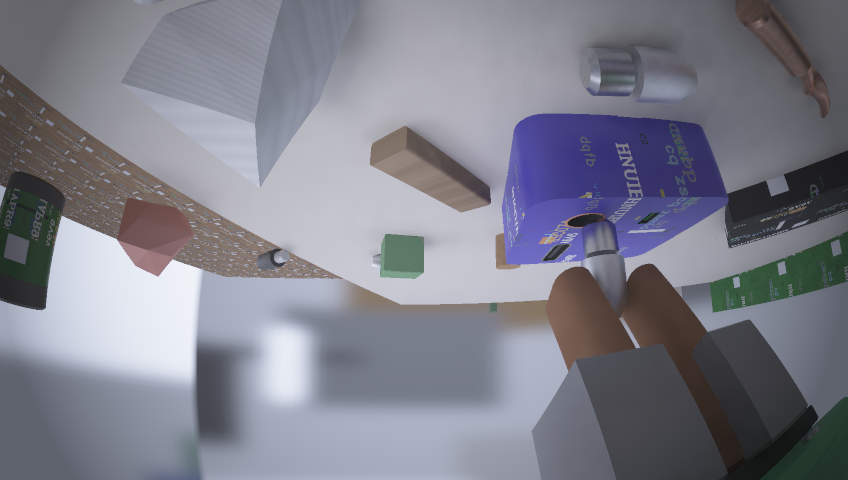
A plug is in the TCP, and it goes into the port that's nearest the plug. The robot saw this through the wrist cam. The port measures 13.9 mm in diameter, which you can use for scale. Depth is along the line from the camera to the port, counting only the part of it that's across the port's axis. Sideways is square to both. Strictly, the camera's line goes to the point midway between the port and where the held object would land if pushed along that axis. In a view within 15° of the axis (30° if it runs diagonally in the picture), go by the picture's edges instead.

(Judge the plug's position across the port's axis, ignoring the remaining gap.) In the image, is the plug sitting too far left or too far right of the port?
Right
